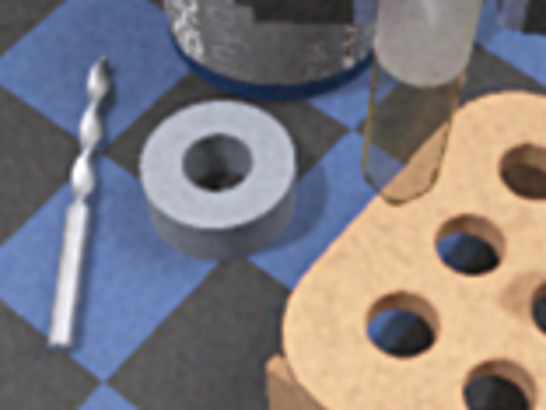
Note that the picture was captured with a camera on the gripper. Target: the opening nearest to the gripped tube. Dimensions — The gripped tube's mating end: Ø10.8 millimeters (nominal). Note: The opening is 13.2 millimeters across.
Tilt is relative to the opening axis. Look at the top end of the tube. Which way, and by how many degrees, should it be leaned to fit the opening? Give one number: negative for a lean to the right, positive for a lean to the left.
+2°
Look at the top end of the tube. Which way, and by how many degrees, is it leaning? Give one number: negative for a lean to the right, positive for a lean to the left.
-2°
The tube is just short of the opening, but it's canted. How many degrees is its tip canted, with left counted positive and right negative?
+2°
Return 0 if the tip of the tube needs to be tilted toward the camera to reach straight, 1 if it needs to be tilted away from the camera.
0
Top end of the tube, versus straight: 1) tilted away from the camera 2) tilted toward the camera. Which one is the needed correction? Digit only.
1
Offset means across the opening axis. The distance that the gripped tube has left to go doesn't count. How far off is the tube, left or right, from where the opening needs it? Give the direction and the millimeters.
4.1 mm left
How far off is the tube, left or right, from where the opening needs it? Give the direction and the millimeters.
4.1 mm left
